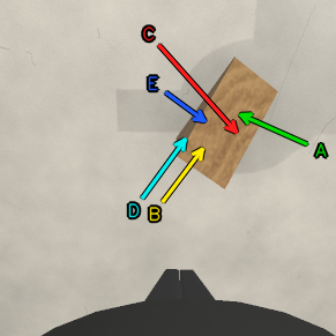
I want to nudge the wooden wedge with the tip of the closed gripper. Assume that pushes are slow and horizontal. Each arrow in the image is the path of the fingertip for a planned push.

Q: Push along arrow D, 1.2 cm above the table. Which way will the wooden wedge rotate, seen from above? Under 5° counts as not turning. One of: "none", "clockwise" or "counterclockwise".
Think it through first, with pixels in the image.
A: The push goes from (142, 197) to (184, 139).
In the image, it goes mostly up.
The center of mass is at (219, 131).
The push's line passes left of the center of mass.
Pushing up, left of the center of mass, turns it clockwise.
Answer: clockwise
